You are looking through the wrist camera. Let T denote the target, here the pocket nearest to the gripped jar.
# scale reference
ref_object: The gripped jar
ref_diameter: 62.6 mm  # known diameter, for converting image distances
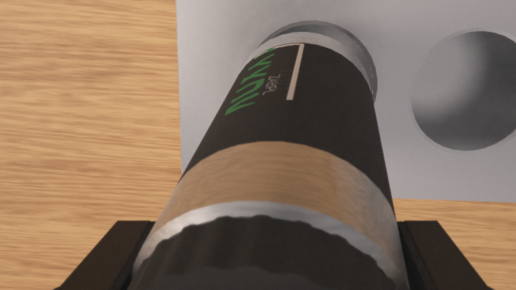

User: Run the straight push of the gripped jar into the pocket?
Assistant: Not yet. Swing the gripped jar's tail end 6 deg to the right and 10 deg toward the top of the picture, pivoting on its leading end. Move the gripped jar 4.3 mm to the right. Then slide it straight in.
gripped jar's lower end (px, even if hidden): [303, 94]
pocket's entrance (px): [311, 87]
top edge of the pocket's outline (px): [312, 24]
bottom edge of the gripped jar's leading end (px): [303, 146]
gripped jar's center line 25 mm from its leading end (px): [299, 119]
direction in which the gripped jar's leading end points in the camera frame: [0.10, -0.43, 0.90]
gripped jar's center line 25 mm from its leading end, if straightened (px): [305, 110]
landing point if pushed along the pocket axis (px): [302, 86]
